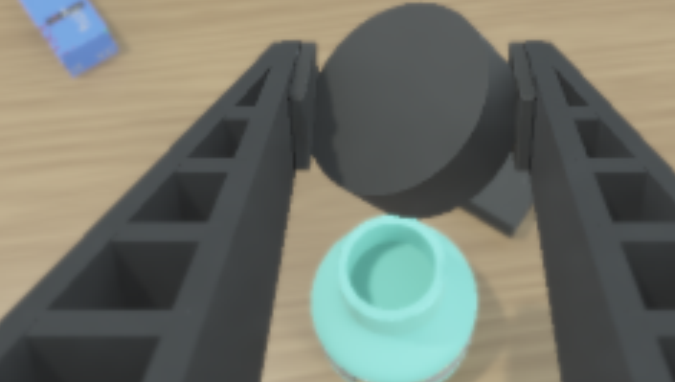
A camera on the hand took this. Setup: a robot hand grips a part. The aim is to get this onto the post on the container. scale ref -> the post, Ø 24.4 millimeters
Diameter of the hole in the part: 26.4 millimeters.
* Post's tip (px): (391, 265)
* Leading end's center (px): (430, 124)
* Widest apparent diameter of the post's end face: 106 px
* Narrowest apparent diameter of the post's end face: 101 px
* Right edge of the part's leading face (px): (521, 99)
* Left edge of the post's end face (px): (338, 267)
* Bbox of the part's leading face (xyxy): [348, 36, 521, 219]
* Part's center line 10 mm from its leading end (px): (397, 98)
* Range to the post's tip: 20.3 cm
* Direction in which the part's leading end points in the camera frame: [0.49, 0.40, 0.77]
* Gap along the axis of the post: 70.8 mm
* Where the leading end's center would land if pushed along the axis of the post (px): (426, 274)
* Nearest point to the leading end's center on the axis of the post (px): (380, 113)
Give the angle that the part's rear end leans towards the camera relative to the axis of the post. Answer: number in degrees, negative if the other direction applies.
1
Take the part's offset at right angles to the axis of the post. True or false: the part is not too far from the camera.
True
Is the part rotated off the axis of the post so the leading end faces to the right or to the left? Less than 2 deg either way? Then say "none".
Right
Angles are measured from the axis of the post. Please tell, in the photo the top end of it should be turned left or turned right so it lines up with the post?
right
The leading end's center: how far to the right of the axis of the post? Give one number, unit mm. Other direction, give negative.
7.6
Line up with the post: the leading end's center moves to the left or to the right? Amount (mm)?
Left, 7.6 mm
